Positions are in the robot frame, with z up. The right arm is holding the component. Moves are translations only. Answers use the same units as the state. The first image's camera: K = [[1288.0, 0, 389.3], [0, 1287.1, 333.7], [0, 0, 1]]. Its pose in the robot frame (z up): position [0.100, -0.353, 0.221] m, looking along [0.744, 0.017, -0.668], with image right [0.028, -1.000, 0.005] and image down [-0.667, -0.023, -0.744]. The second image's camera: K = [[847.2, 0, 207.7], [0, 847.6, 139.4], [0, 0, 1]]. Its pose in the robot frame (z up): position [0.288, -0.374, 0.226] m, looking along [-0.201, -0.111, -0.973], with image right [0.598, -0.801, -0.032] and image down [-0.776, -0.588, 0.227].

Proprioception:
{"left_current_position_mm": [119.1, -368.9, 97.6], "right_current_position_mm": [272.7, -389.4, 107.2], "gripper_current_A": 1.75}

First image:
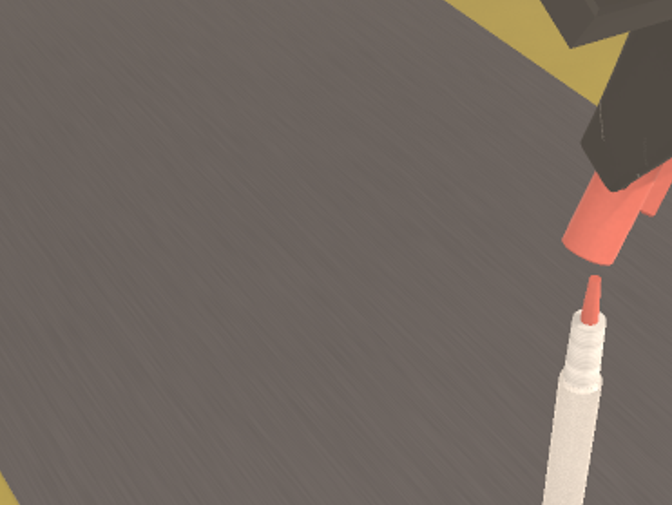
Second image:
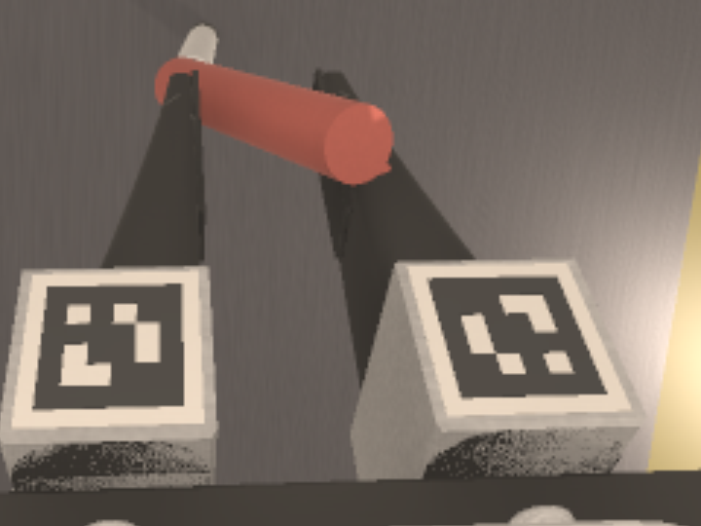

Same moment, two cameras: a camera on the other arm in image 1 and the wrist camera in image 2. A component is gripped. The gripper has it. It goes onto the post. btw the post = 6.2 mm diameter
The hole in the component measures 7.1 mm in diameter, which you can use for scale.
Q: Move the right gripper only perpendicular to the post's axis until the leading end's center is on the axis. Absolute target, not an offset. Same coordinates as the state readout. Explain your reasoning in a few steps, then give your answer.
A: Now at [272.7, -389.4, 107.2]
Move by [-1.7, -1.7, 0.0]
x: 272.7 - 1.7 = 271.0
y: -389.4 - 1.7 = -391.1
z: 107.2 + 0.0 = 107.2
=> [271.0, -391.1, 107.2]

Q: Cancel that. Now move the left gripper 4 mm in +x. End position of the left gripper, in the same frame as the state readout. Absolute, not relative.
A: [123.1, -368.9, 97.6]
